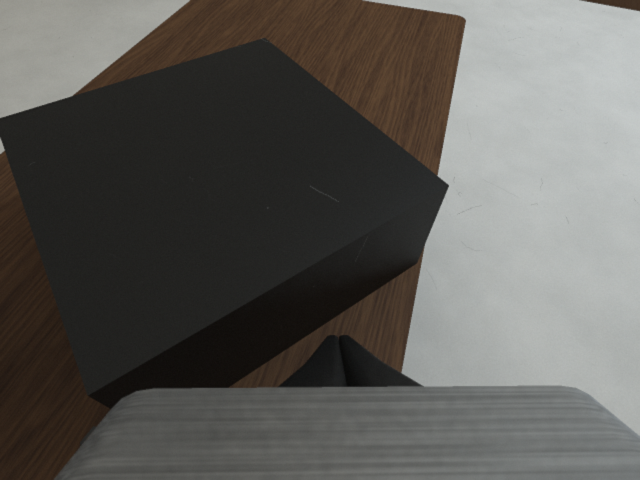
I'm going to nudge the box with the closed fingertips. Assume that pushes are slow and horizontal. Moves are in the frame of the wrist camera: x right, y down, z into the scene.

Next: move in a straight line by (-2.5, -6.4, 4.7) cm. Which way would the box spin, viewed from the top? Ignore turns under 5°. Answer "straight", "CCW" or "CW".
CCW
